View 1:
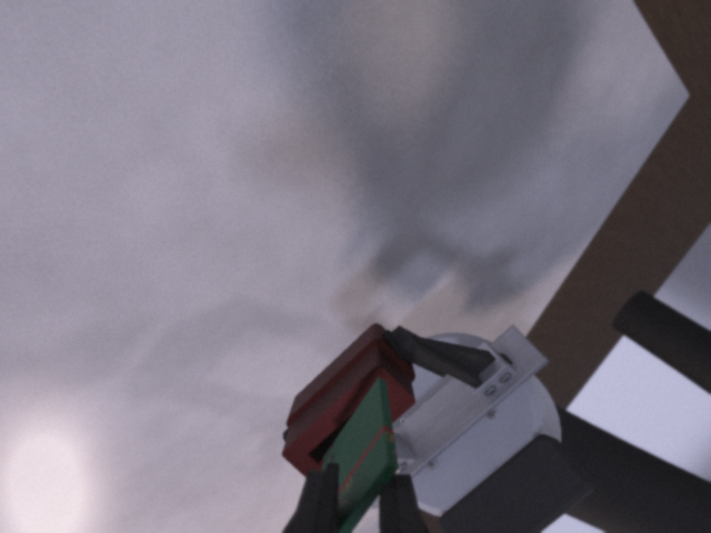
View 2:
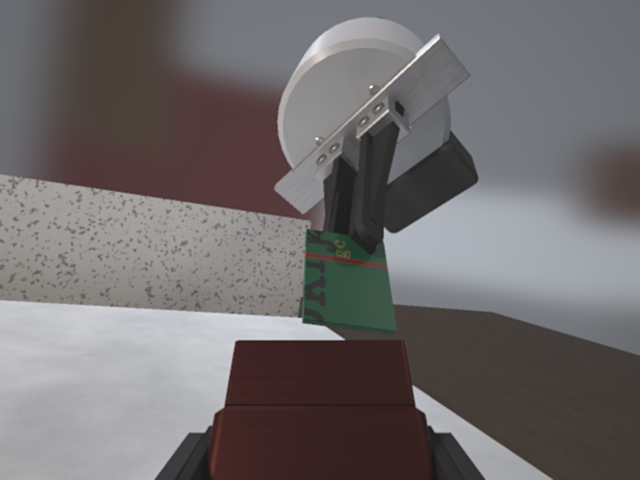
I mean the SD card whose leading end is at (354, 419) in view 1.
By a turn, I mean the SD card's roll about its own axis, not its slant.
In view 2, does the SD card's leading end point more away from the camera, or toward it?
toward
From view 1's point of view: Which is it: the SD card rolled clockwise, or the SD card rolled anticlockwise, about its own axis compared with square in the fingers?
clockwise
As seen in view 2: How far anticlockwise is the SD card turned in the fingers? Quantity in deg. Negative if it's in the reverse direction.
31
